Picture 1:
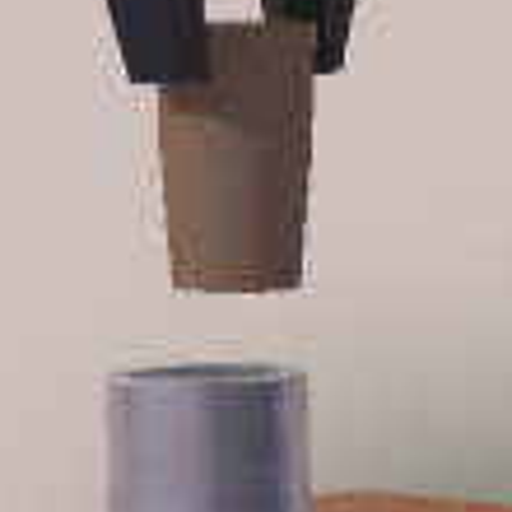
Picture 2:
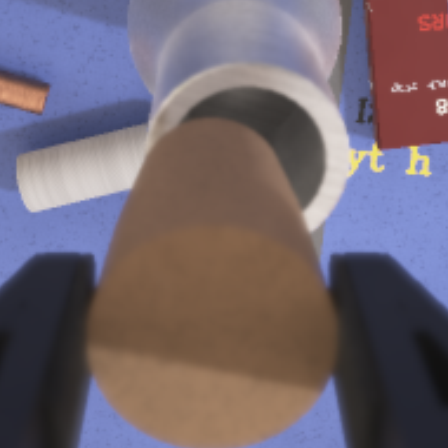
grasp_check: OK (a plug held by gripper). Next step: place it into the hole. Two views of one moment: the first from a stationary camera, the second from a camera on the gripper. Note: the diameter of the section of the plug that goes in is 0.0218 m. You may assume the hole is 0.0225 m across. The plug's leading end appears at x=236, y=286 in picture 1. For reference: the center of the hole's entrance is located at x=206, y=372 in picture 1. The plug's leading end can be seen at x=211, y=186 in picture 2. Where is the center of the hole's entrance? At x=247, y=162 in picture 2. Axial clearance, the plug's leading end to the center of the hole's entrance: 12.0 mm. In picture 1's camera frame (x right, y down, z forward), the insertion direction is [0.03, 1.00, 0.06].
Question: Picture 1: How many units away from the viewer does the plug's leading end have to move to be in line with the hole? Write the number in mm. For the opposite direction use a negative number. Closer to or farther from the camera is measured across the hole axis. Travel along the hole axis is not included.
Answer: -2.7
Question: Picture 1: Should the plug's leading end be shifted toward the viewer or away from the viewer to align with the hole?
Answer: toward
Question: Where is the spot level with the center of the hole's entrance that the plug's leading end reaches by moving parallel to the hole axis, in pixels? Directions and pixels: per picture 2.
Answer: x=210, y=151
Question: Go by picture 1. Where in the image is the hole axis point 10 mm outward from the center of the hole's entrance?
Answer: x=204, y=302
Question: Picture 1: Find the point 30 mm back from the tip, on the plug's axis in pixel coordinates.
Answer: x=235, y=77
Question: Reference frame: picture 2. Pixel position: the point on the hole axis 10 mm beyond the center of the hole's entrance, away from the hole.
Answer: x=249, y=191
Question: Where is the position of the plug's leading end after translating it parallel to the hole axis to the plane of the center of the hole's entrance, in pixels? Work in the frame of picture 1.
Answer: x=238, y=369
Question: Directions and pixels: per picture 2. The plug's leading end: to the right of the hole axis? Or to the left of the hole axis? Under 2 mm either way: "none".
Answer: left
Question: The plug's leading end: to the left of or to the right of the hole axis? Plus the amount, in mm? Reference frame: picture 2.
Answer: left, 5.0 mm
